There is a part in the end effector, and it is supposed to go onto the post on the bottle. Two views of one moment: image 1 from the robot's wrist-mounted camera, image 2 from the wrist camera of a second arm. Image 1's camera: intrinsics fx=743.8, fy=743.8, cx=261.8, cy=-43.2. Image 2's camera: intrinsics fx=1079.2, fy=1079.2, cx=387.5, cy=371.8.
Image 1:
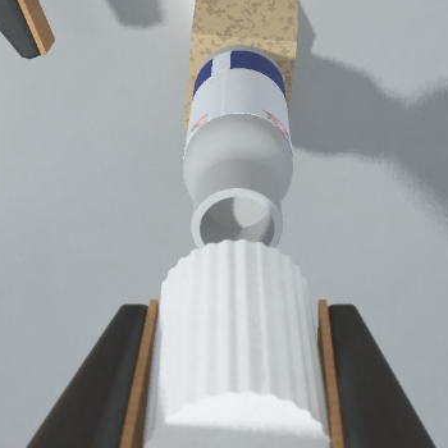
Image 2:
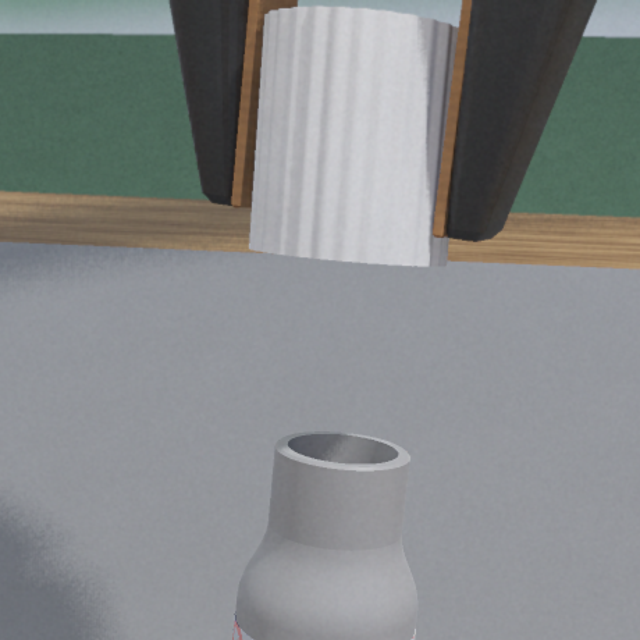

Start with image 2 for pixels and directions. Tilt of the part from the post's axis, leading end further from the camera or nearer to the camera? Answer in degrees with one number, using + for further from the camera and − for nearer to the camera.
-2
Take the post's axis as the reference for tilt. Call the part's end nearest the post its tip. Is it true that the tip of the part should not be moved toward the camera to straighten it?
Yes
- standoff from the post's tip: 26.4 mm
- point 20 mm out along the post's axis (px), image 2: (357,302)
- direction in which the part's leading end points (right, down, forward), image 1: [-0.05, -0.31, 0.95]
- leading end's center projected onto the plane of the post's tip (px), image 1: (236,205)
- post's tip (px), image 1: (237,229)
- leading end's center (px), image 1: (234,302)
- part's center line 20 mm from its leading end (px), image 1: (236,409)
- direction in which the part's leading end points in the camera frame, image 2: [-0.09, 0.99, 0.15]
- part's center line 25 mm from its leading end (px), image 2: (364,53)
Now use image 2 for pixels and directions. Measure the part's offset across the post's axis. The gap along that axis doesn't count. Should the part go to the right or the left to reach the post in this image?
The right
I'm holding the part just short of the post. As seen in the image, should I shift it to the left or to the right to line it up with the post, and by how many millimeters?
To the right, 1.8 mm
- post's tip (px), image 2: (343,448)
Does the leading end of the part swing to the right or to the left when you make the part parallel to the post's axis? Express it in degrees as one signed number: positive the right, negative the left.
-1
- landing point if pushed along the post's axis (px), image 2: (328,457)
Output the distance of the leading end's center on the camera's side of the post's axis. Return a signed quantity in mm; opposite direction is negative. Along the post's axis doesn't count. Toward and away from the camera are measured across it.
5.3
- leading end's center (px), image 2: (348,256)
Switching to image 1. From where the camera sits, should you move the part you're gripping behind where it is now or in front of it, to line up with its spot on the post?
Behind
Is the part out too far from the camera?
No
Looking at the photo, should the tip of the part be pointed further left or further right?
It should be pointed further right.
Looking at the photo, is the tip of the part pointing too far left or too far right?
It's pointing too far left.
